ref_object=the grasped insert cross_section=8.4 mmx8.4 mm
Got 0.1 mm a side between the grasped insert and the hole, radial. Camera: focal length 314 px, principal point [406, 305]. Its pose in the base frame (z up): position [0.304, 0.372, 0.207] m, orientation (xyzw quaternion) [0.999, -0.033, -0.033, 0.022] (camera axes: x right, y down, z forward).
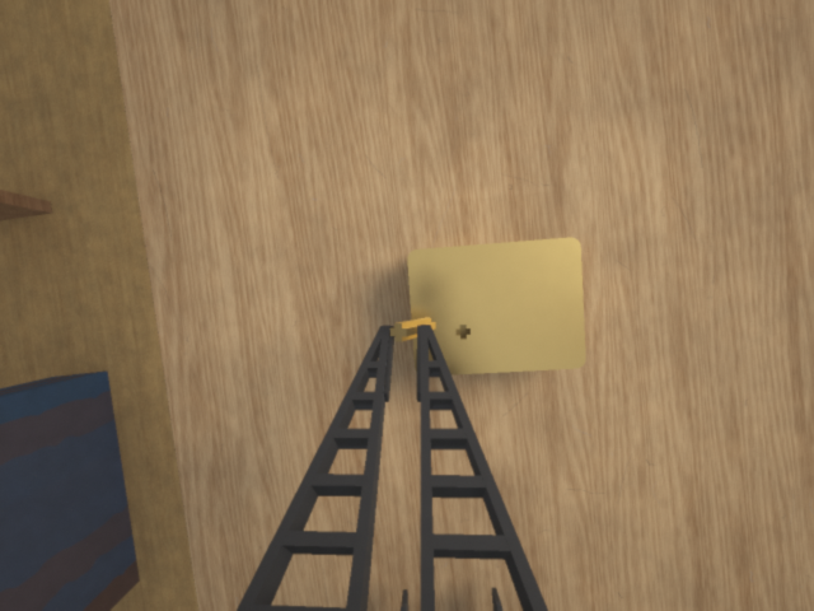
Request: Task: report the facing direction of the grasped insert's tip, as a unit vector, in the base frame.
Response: [0.37, -0.04, -0.93]
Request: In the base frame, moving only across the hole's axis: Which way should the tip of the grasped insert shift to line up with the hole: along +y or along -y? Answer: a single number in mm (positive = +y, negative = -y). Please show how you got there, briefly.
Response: Move right ≈ 20.6 mm, along [1.00, -0.07, 0.00]
Move down in the image ≈ 4.8 mm, along [-0.07, -1.00, 0.00]
y: 20.6 × -0.07 + 4.8 × -1.0 = -6.2 mm
Answer: -6.2
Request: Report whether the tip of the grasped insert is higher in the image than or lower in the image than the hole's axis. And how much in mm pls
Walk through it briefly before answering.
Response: Tip at [428, 325], hole at [463, 331]
Gap along the axis ≈ 10.2 mm
Pushed straight in, it lands at [428, 323]
Its miss has a component of 8.1 px up in the image
Scale that way ≈ 1.68 px/mm
Offset = 8.1 / 1.68 = 4.8 mm
Answer: 4.8 mm higher
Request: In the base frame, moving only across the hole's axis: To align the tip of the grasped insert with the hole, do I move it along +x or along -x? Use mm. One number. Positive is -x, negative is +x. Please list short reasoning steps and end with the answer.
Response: Move right ≈ 20.6 mm, along [1.00, -0.07, 0.00]
Move down in the image ≈ 4.8 mm, along [-0.07, -1.00, 0.00]
x: 20.6 × 1.0 + 4.8 × -0.07 = 20.3 mm
Answer: -20.3
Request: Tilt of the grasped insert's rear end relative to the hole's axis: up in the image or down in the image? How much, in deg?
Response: 1 degree up
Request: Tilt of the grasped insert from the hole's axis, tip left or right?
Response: right
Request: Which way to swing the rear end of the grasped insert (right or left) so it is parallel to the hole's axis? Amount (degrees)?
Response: 22 degrees right
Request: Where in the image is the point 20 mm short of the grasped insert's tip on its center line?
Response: [413, 328]
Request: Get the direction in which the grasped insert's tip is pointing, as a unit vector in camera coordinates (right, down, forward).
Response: [0.43, -0.03, 0.90]
